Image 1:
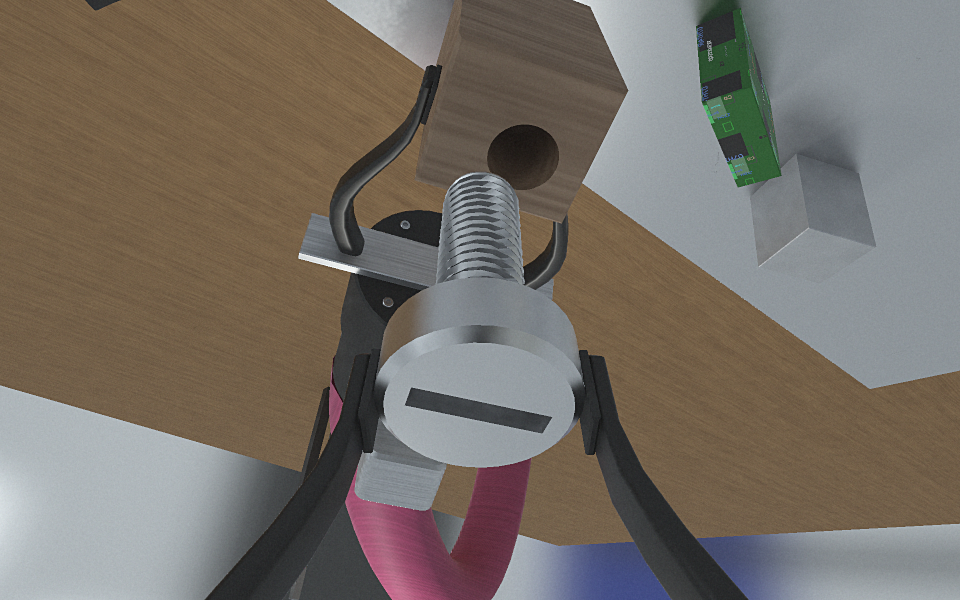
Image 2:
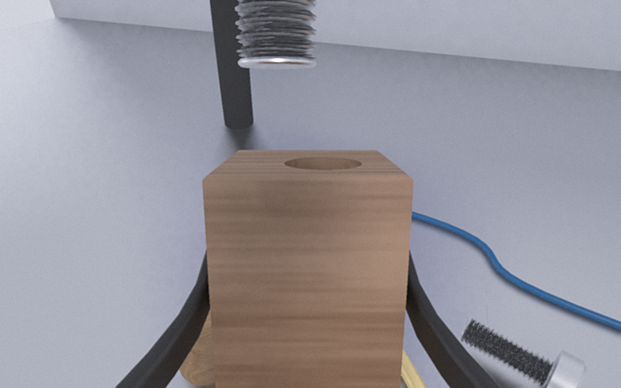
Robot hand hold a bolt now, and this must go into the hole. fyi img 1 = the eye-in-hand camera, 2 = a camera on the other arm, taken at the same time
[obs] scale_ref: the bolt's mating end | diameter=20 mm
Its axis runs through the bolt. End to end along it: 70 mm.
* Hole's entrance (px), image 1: (523, 158)
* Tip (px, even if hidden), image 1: (480, 202)
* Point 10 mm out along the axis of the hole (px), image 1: (524, 175)
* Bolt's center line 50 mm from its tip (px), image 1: (479, 332)
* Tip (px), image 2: (277, 66)
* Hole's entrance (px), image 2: (323, 163)
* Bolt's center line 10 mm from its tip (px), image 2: (276, 23)
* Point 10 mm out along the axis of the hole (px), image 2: (323, 125)
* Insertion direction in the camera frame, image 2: [0.00, 0.97, 0.24]
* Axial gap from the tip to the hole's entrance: 24.8 mm
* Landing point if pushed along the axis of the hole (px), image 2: (279, 165)
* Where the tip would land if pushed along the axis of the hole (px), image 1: (481, 158)

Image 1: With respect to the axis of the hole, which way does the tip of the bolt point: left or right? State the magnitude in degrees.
0.0 degrees

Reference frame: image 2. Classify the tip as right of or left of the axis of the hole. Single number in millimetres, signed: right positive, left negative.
-11.7

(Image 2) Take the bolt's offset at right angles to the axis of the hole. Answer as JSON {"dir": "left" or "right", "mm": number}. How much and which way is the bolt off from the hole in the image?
{"dir": "left", "mm": 11.7}
